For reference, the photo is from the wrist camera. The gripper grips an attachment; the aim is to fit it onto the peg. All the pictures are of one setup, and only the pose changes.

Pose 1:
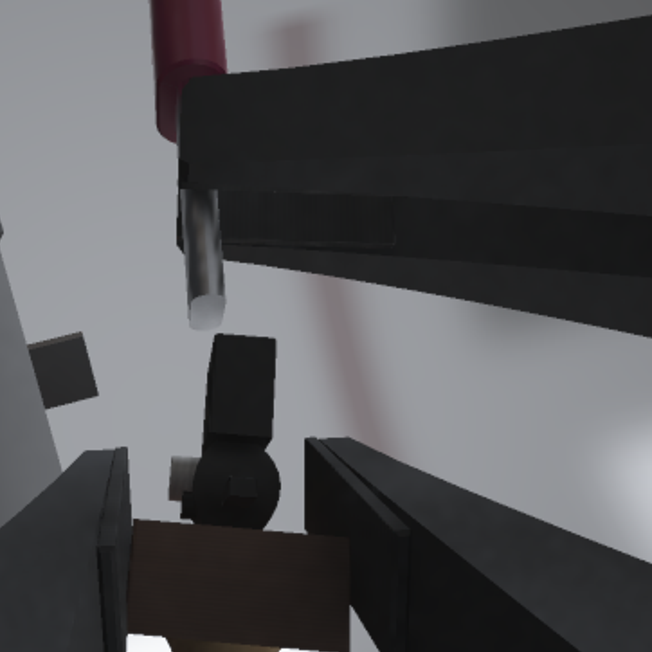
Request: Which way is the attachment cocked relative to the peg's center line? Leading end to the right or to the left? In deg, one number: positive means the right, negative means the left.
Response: 8
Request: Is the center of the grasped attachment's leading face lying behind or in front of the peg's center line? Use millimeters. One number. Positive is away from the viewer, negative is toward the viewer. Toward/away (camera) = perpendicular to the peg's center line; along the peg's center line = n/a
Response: 3.1
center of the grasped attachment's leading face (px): [239, 356]
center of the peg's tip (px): [206, 313]
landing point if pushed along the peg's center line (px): [236, 318]

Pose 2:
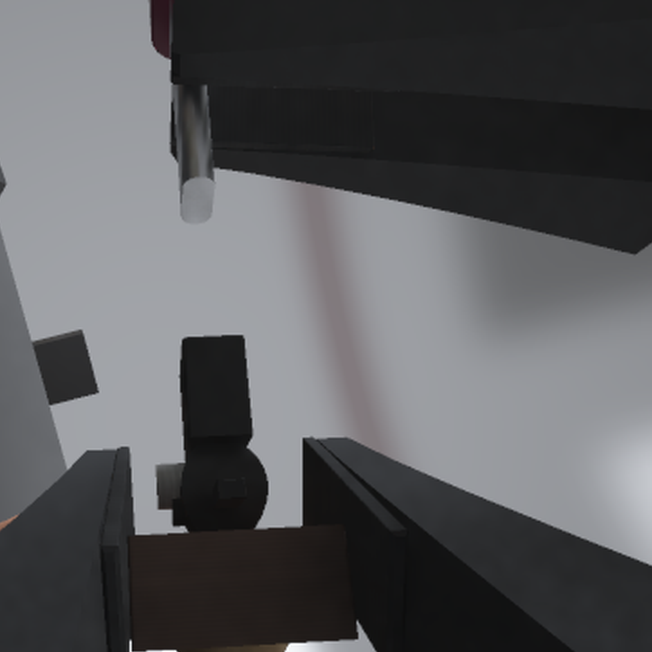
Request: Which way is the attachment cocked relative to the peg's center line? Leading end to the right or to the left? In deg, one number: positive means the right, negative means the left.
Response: 0
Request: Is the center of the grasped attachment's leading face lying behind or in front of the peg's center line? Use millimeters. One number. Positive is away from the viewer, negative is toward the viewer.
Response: 0.0
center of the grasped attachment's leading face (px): [209, 356]
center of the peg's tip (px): [197, 202]
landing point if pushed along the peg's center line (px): [197, 202]

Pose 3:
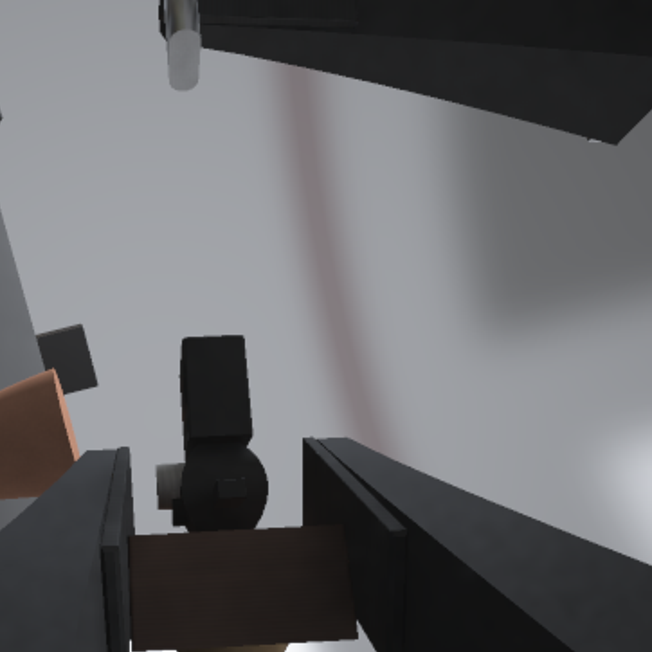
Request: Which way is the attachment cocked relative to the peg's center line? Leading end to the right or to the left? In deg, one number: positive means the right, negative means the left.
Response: 0
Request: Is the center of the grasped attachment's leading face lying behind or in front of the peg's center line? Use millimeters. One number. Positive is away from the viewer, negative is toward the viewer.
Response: 4.1
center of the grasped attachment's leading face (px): [209, 356]
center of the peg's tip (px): [184, 62]
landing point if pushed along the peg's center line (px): [188, 78]

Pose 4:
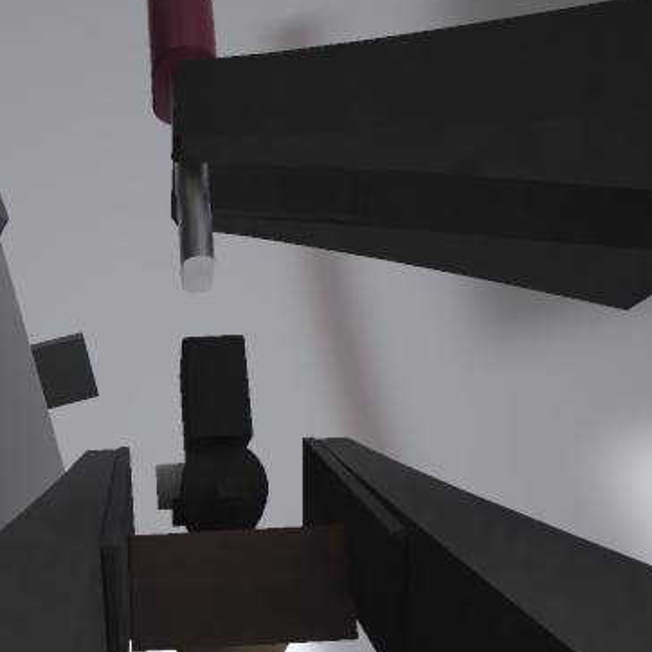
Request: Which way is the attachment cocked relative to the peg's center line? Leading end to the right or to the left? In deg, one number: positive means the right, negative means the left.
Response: 0
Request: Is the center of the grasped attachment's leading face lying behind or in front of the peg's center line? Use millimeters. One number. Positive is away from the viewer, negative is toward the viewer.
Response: -6.2
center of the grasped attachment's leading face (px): [209, 356]
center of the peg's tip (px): [198, 275]
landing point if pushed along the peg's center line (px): [201, 258]

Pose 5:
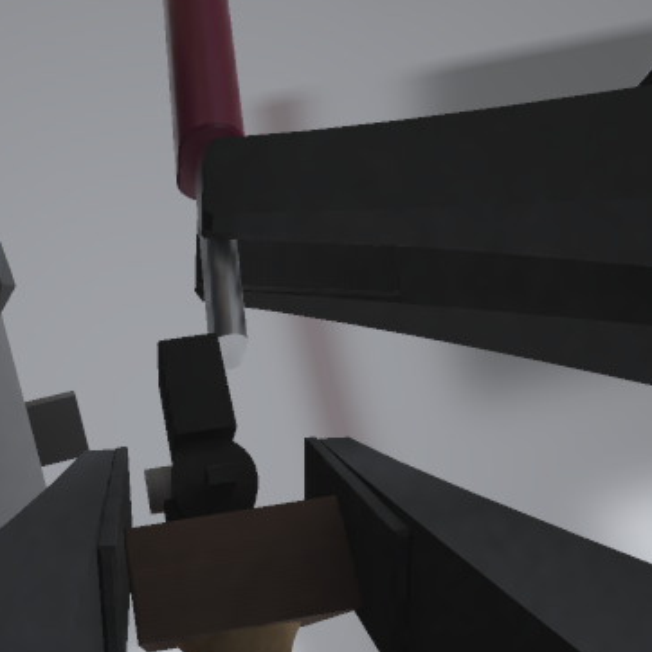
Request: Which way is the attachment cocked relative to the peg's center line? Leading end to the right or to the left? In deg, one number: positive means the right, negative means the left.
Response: -6
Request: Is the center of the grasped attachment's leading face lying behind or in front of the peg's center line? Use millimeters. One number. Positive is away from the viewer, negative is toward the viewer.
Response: -3.6
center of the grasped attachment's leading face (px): [185, 361]
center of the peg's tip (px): [228, 353]
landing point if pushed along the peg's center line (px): [184, 348]

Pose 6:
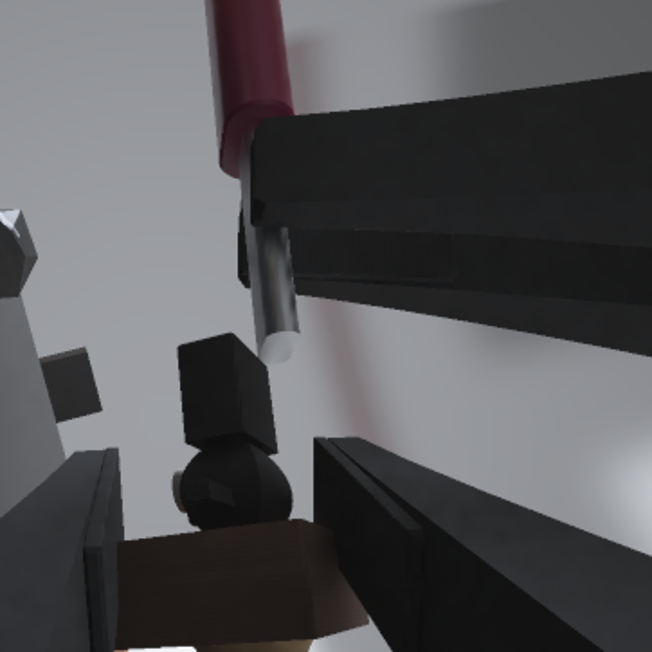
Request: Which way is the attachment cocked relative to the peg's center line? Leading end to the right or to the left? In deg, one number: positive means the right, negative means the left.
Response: -1
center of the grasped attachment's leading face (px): [224, 356]
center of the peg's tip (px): [278, 348]
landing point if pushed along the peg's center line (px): [223, 352]

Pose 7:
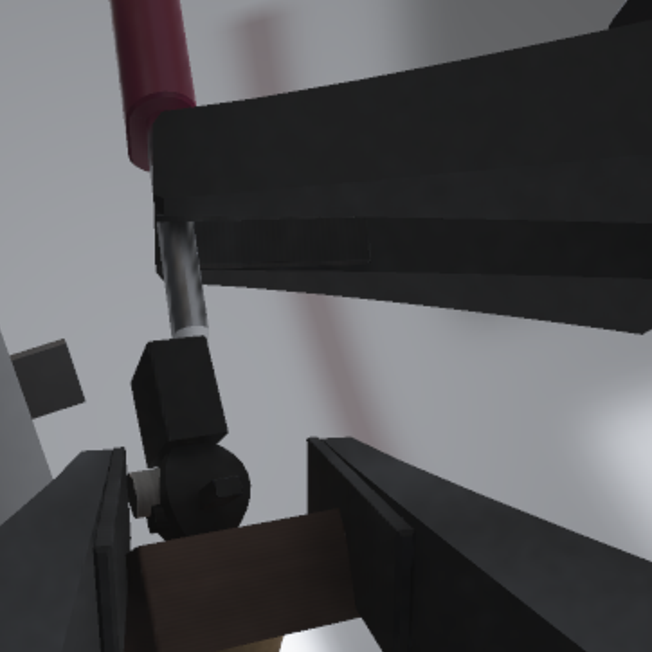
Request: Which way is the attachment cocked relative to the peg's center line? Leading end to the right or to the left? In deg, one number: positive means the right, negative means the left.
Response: -5
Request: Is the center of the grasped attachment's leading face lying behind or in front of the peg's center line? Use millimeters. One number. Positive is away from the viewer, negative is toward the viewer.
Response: -0.4
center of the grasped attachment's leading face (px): [165, 359]
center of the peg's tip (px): [191, 343]
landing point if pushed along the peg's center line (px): [163, 346]

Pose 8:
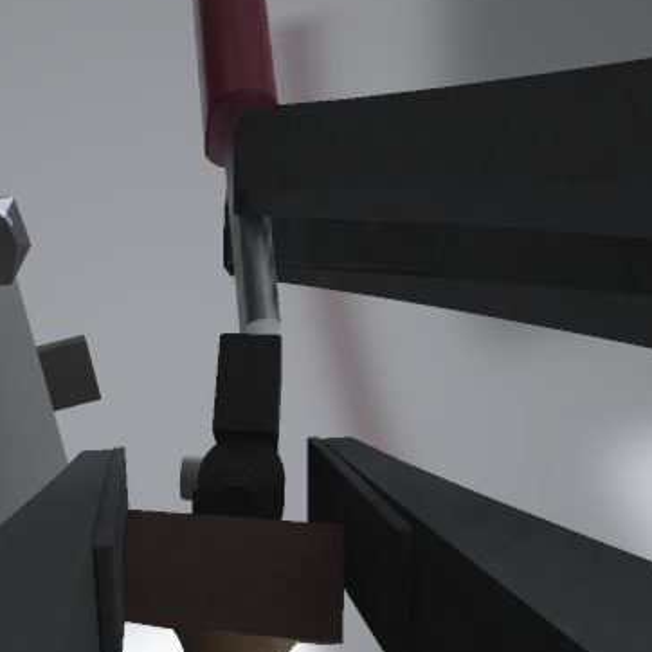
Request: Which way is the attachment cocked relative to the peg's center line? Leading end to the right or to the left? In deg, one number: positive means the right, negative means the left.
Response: 8
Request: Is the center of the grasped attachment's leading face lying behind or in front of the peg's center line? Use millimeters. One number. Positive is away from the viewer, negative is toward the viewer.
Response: -0.7
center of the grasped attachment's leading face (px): [252, 357]
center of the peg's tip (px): [260, 336]
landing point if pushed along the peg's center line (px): [250, 335]
